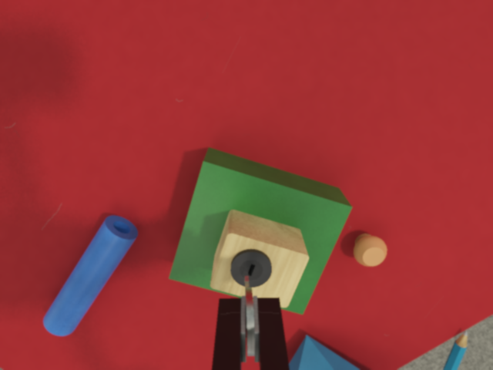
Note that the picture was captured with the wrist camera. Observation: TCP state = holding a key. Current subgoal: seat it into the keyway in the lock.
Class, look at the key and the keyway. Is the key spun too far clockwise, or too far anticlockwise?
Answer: anticlockwise

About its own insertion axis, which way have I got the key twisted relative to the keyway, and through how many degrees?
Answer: Counterclockwise, through 19 degrees.

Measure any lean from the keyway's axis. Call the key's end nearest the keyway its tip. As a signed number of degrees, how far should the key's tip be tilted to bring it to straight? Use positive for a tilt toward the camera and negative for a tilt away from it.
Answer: +6°

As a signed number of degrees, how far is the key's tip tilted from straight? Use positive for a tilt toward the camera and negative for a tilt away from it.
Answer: -6°

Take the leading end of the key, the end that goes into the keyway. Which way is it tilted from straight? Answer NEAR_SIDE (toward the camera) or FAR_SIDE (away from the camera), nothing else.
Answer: FAR_SIDE

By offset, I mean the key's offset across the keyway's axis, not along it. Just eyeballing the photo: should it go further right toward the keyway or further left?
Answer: It should go further right.

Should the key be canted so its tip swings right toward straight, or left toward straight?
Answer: Right
